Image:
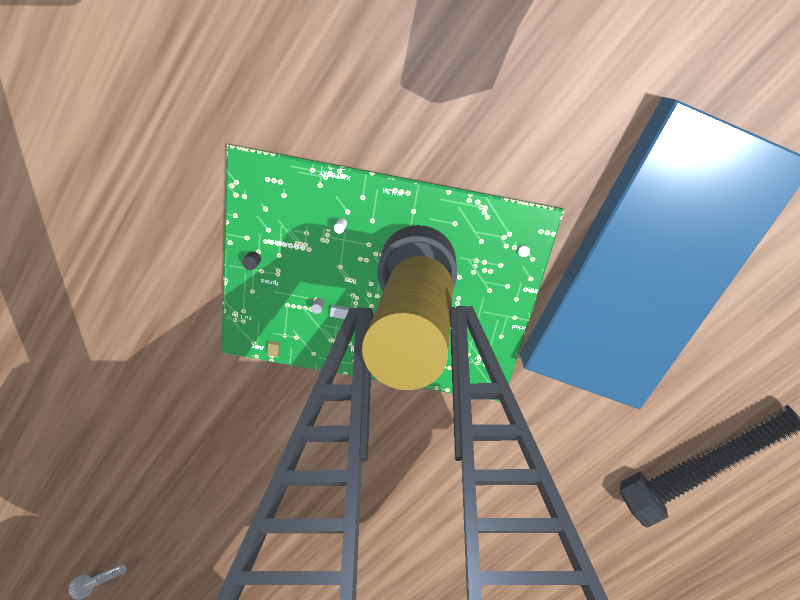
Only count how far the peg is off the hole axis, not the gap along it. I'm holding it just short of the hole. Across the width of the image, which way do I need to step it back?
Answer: To the left.
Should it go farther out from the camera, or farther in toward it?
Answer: Farther in toward the camera, 2.1 mm.
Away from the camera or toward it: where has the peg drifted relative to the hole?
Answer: Away from it
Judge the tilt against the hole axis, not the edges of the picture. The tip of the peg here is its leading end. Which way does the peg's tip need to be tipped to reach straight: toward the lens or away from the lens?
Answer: Toward the lens, by 3.5°.
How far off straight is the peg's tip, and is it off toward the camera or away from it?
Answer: 3.5°, away from the camera
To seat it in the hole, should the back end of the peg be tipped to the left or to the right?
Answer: right
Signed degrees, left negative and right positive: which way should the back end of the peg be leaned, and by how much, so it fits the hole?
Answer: +3.5°
